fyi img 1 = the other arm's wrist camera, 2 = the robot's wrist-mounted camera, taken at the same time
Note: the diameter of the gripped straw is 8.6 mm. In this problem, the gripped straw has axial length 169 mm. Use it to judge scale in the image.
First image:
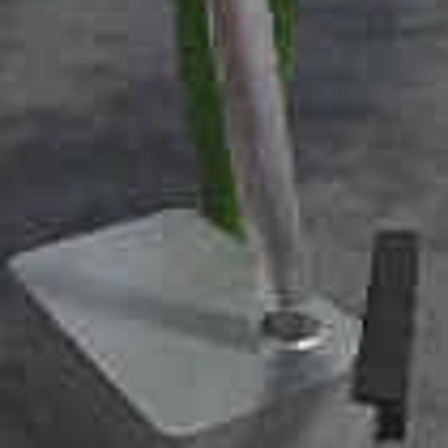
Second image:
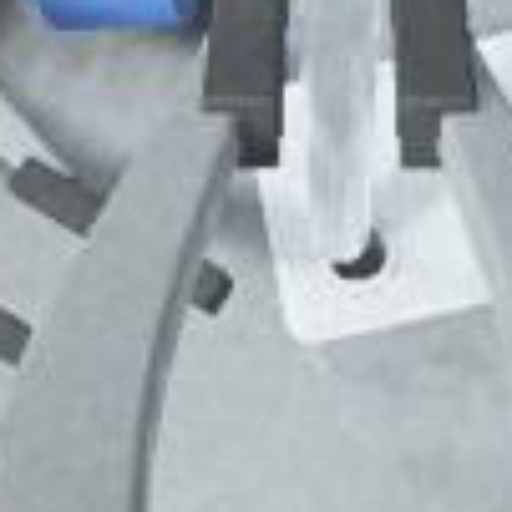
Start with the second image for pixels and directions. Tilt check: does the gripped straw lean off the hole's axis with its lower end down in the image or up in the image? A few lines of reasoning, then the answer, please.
Lower end at (339, 233)
50 mm back along its center line: (339, 100)
If it were straight, that would be at (298, 147)
The difference has a component of 47.9 px up in the image
At about 8.17 px/mm, that's 47.9 / 8.17 = 5.9 mm
Its back end leans asin(5.9 / 50) = 7° that way, so its lower end points down in the image
Final answer: Down

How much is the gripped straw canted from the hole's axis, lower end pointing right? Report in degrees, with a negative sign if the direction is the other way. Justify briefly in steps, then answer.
Lower end at (339, 233)
50 mm back along its center line: (339, 100)
If it were straight, that would be at (298, 147)
The difference has a component of 40.7 px right
At about 8.37 px/mm, that's 40.7 / 8.37 = 4.9 mm
Its back end leans asin(4.9 / 50) = 6° that way, so its lower end points left
Final answer: -6

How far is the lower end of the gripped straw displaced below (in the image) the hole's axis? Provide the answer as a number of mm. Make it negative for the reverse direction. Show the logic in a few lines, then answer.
Lower end at (339, 233), hole at (357, 251)
Gap along the axis ≈ 6.5 mm
Pushed straight in, it lands at (343, 242)
Its miss has a component of 9.4 px up in the image
Scale that way ≈ 6.6 px/mm
Offset = 9.4 / 6.6 = 1.4 mm
Final answer: -1.4

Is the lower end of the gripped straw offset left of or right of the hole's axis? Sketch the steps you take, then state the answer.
Lower end at (339, 233), hole at (357, 251)
Gap along the axis ≈ 6.5 mm
Pushed straight in, it lands at (343, 242)
Its miss has a component of 13.6 px left
Scale that way ≈ 6.56 px/mm
Offset = 13.6 / 6.56 = 2.1 mm
Final answer: Left
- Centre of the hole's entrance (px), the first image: (290, 325)
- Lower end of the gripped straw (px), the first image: (286, 297)
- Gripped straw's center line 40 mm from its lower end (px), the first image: (242, 41)
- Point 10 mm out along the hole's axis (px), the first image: (289, 269)
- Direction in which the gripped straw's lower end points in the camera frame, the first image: [0.08, 0.89, 0.46]
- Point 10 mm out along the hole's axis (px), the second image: (351, 238)
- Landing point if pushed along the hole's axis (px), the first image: (286, 333)

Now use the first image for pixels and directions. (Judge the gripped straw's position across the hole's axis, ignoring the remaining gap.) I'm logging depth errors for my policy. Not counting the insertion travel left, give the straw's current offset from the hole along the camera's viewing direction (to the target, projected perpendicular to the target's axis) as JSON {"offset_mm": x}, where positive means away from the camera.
{"offset_mm": -2.5}

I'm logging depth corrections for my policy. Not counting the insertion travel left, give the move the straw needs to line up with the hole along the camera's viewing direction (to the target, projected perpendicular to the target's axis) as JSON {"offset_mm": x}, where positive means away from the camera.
{"offset_mm": 2.5}
